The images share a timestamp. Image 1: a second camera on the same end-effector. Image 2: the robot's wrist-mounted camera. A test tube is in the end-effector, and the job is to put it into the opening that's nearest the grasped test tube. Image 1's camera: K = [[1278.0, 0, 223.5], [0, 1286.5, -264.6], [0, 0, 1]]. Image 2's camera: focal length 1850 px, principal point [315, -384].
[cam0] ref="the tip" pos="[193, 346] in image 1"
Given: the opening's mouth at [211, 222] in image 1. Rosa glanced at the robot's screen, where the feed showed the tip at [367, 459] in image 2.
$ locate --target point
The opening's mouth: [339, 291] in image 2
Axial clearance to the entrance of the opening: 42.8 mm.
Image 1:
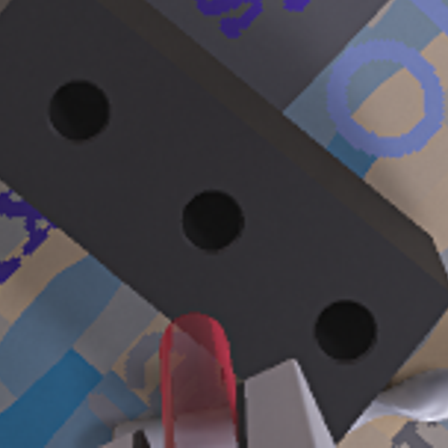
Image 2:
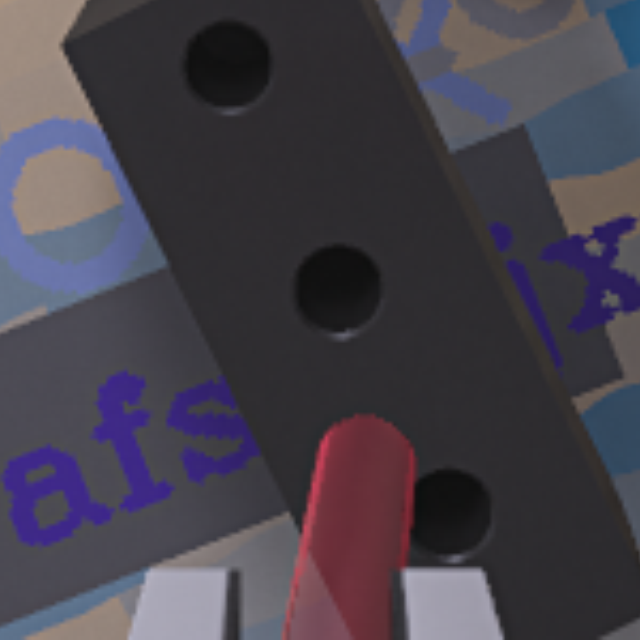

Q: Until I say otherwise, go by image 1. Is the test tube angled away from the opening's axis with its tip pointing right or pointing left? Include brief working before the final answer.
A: Tip at [193, 346]
20 mm back along its center line: [200, 407]
If it were straight, that would be at [189, 424]
The difference has a component of 10.4 px right
At about 8.25 px/mm, that's 10.4 / 8.25 = 1.3 mm
Its back end leans asin(1.3 / 20) = 4° that way, so its tip points left
Answer: Left
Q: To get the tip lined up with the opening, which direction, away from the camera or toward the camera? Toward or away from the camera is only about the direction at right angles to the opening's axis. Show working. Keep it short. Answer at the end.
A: Image 1: tip at [193, 346], opening at [211, 222]
Image 2: tip at [367, 459], opening at [339, 291]
Let g be the gap along the axis, d the offset away from image 1's camera, and s the offset to the right in image 1
s ≈ -2.0 mm
In image 1 it looks 15.8 mm out along the axis: 0.35 g + 0.94 d + 0.01 s = 15.8
In image 2 it looks 15.0 mm out along the axis: 0.35 g - 0.82 d - 0.45 s = 15.0
Solving: g = 42.6 mm, d = 1.0 mm
Answer: Toward
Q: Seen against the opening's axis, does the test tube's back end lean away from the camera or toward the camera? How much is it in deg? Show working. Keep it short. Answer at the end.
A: If it were straight, the test tube would be seen about 25° from end-on
It's seen about 20° from end-on
Its back end leans 25 - 20 = 5° toward the camera, so its tip points away from the camera
Answer: Toward, 5 deg
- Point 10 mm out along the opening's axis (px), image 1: [210, 245]
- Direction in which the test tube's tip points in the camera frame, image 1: [-0.07, 0.10, 0.99]
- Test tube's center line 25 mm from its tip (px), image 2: [343, 619]
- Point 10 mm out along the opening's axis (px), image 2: [340, 324]
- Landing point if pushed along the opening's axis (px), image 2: [357, 292]
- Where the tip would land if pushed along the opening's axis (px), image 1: [199, 226]
